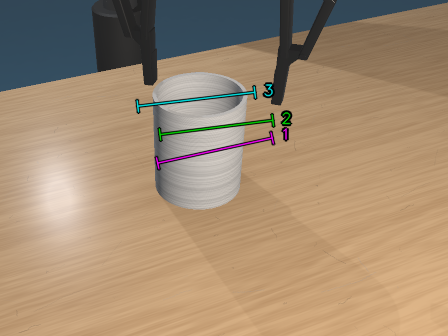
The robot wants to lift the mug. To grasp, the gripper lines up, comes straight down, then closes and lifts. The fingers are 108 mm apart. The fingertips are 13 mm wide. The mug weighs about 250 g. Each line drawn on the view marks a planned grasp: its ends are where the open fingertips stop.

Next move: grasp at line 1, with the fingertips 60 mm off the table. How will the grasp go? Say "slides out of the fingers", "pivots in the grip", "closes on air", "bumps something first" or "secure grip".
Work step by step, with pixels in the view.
Open fingertips: [157, 163] and [272, 137]
Way in: clear.
The fingers overlap it by 37 mm from their tips.
They meet a corner or a slope.
That's too steep for friction to hold.
Answer: slides out of the fingers
